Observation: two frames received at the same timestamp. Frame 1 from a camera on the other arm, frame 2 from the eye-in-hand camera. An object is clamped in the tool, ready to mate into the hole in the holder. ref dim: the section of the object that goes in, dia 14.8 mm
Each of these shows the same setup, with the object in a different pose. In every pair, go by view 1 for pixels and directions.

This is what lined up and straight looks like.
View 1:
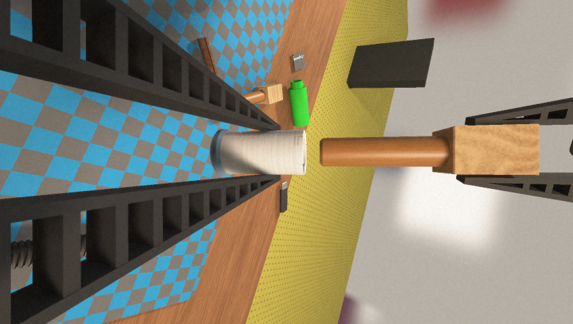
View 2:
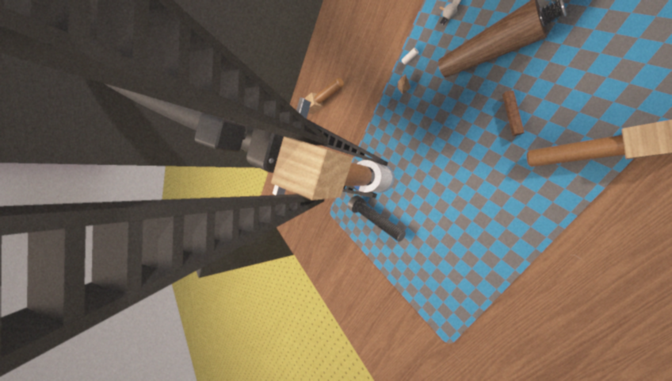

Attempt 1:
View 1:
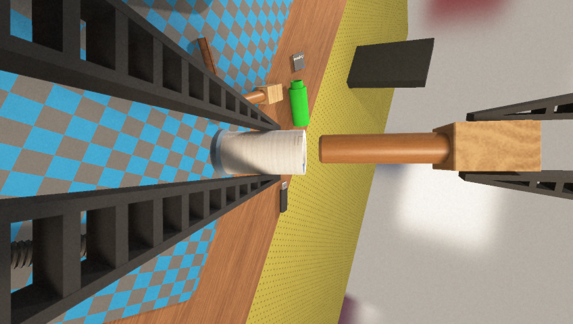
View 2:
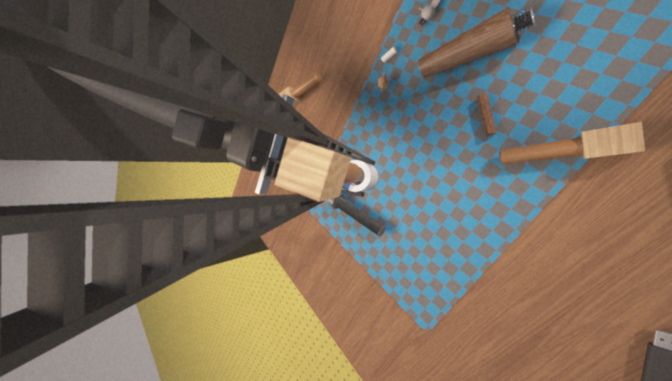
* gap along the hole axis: 8 mm
